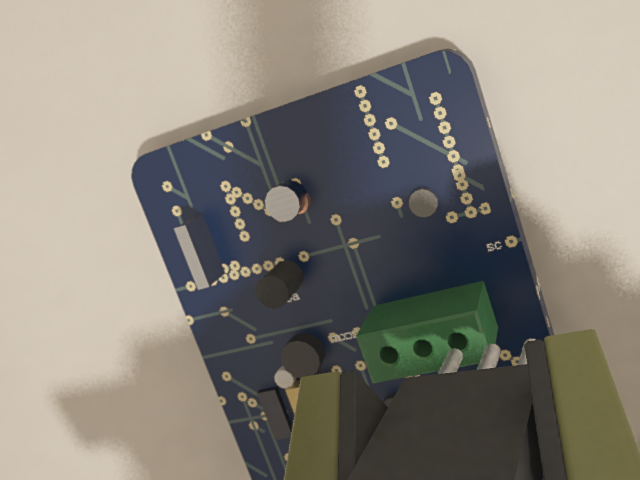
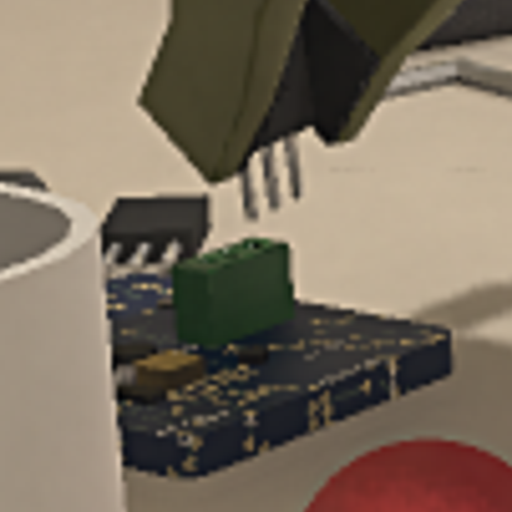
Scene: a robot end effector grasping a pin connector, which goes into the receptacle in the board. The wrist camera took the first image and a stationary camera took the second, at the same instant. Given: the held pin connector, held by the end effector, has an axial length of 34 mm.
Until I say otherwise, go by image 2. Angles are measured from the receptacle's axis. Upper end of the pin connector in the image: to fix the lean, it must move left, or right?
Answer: right
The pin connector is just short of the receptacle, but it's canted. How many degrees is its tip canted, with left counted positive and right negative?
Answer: -4.1°
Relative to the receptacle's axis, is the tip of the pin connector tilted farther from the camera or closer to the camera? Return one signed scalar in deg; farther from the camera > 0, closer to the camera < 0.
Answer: 3.8
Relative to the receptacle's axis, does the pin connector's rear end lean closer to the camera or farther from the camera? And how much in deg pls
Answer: closer, 3.8°
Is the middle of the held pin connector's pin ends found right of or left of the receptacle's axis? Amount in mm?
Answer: right, 7.4 mm
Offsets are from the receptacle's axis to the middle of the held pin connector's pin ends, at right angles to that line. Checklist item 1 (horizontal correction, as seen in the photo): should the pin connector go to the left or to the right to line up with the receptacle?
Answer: Left
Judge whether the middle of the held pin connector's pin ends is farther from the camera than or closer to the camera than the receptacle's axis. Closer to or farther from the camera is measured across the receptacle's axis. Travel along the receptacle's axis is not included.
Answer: farther
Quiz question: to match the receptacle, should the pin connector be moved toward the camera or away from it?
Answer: Toward it
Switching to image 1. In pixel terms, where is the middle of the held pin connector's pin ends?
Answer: [492, 350]
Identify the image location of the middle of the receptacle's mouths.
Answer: [422, 349]
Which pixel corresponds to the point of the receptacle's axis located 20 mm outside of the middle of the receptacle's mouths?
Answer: [394, 424]
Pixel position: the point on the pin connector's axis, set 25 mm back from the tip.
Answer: [451, 462]
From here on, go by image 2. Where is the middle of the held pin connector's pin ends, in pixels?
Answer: [275, 207]
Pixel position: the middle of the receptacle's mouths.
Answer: [230, 253]
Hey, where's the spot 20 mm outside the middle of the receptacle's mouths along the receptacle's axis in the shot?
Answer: [219, 124]
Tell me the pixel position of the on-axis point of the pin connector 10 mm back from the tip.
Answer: [266, 145]
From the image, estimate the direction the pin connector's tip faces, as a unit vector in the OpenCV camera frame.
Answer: [0.15, 0.95, 0.27]
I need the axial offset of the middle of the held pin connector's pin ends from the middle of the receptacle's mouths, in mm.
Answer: 4.5 mm
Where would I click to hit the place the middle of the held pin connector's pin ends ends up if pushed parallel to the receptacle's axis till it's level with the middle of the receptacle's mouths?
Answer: [278, 236]
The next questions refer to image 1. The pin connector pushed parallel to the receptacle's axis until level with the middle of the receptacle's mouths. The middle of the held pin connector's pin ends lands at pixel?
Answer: [495, 336]
